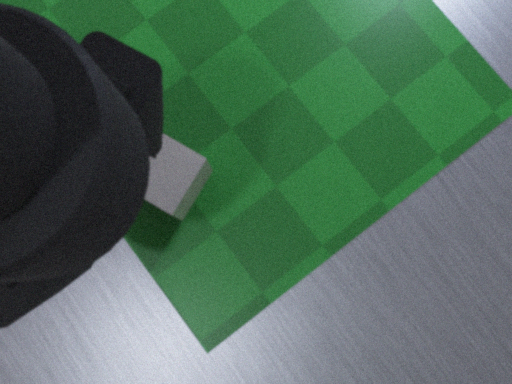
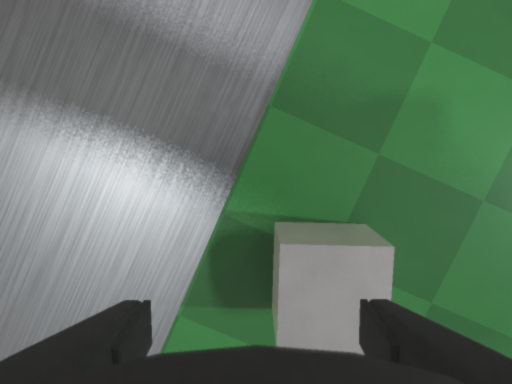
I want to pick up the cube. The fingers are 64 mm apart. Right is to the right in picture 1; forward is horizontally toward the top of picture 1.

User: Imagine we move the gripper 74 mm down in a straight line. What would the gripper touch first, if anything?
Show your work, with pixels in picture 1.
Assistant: Path of the gripper's tip: (116, 200) to (146, 213)
Height above the table: 73 mm to -1 mm
After 31 mm, a finger hits the cube at (148, 156).
Answer: The cube
